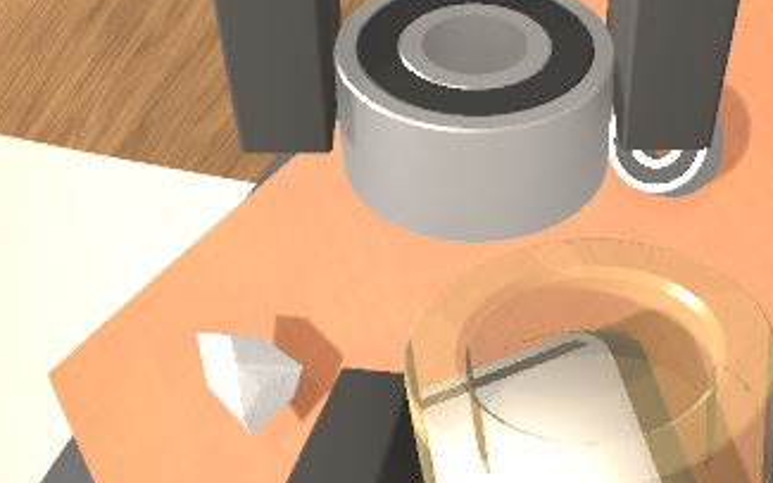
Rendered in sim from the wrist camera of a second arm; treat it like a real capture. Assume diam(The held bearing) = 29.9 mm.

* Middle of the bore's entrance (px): (590, 347)
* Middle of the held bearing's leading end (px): (475, 151)
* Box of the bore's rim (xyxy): [464, 271, 716, 435]
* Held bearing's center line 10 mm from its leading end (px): (474, 77)
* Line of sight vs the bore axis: 49°
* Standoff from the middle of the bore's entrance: 2.5 cm
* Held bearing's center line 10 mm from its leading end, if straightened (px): (468, 72)
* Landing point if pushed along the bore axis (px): (492, 323)

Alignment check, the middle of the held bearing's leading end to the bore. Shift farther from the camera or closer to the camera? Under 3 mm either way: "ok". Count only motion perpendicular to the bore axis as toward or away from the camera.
Closer

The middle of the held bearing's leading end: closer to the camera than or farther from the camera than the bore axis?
Farther

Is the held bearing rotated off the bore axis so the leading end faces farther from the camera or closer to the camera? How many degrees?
Farther, 6°

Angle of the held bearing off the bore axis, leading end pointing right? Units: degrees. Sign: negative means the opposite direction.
-4

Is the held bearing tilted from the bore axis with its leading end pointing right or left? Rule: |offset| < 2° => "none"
Left
